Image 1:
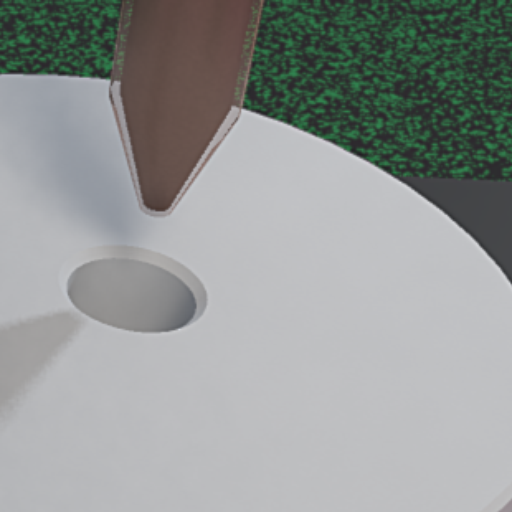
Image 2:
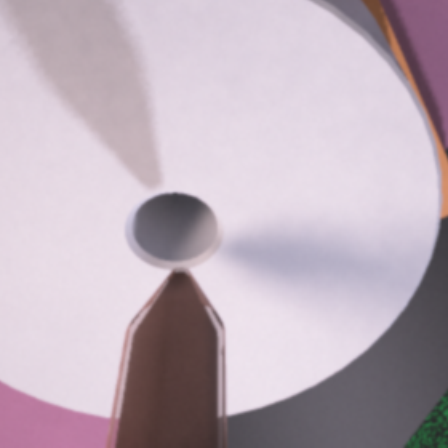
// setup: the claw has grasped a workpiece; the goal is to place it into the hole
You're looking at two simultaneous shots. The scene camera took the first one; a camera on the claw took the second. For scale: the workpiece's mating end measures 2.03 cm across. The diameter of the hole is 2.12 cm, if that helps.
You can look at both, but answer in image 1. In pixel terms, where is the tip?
(155, 209)

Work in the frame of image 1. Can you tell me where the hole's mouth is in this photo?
(133, 287)

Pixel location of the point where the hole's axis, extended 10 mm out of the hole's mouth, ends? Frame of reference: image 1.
(144, 234)

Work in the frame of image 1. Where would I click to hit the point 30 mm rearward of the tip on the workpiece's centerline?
(188, 27)

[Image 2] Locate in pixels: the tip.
(180, 275)

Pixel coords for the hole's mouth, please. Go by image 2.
(174, 231)

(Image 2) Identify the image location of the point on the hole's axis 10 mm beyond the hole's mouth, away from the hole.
(169, 258)

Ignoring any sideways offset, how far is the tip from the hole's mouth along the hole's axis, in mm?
12.3 mm

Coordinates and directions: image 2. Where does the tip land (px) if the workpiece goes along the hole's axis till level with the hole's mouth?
(186, 241)

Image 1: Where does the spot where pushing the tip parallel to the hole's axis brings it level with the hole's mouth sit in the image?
(141, 274)

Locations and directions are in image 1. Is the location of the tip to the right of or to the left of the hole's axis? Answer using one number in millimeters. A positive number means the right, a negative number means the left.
0.8

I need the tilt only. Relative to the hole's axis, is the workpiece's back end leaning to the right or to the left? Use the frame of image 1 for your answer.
Left

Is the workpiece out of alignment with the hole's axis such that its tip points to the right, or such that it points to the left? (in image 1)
Right

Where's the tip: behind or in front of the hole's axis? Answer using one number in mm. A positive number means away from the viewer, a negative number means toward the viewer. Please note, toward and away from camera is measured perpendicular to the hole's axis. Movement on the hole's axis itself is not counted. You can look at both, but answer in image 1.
4.2

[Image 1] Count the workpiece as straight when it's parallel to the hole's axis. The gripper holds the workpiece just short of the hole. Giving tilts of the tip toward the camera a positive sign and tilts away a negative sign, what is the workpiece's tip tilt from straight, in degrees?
+3°

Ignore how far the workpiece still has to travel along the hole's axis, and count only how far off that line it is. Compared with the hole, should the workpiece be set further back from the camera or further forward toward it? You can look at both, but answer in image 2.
Further forward

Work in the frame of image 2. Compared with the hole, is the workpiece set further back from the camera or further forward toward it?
Further back

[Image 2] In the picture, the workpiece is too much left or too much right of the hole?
Too much right

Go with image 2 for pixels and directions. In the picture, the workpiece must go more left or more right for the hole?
More left
